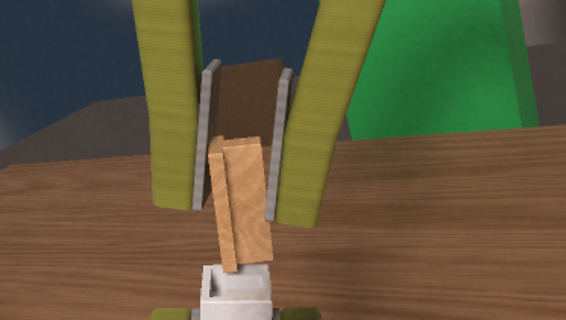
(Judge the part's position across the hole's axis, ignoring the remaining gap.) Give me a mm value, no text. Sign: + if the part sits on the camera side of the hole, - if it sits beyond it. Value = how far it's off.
-5

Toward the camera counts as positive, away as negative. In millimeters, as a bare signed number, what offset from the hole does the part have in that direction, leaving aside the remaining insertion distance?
-5

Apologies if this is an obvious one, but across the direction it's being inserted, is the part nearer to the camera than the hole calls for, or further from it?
further

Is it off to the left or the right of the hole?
right

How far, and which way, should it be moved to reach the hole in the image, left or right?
3 mm left

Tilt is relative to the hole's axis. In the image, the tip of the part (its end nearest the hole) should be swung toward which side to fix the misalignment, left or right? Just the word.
left
